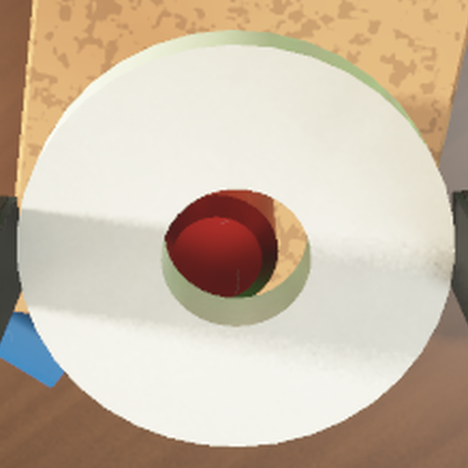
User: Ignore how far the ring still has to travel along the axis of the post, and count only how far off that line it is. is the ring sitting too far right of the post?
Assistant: yes

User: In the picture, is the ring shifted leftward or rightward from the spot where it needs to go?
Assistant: It's shifted rightward.

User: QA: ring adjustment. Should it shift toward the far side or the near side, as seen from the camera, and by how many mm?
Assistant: Far side, 5 mm

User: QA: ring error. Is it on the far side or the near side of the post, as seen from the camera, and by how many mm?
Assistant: Near side, 5 mm
